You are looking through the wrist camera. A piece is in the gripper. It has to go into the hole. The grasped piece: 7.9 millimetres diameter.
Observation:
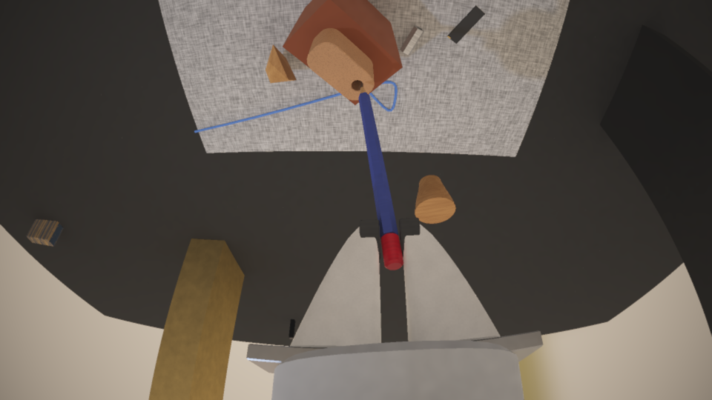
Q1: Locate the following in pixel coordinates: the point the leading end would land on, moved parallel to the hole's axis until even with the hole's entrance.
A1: (361, 81)

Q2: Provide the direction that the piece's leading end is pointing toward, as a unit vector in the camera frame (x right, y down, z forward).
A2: [-0.08, -0.75, 0.66]

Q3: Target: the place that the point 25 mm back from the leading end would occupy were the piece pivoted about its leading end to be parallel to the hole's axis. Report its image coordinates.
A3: (361, 103)

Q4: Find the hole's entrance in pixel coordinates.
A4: (357, 85)

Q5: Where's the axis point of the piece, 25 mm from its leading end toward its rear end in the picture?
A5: (365, 102)

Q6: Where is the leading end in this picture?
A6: (361, 85)

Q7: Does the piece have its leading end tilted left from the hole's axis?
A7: yes

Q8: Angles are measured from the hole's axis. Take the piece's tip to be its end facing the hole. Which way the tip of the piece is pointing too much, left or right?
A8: It points too much to the left.

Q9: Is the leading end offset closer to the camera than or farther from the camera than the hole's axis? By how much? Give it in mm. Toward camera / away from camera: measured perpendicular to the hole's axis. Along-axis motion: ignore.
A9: 3.4 mm closer

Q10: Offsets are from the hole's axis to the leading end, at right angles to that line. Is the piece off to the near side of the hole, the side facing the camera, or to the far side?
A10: near

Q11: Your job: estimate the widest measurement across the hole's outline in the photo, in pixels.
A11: 12

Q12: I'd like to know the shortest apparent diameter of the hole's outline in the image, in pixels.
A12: 10

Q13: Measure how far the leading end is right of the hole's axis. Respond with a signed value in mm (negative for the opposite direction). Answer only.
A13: 3.2

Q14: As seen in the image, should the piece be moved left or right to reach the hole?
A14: Left

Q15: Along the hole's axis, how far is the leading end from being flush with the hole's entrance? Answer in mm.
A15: 5.8 mm

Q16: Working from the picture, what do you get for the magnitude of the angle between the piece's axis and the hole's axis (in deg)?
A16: 5.1

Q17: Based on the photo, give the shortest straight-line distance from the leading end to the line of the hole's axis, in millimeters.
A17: 4.6
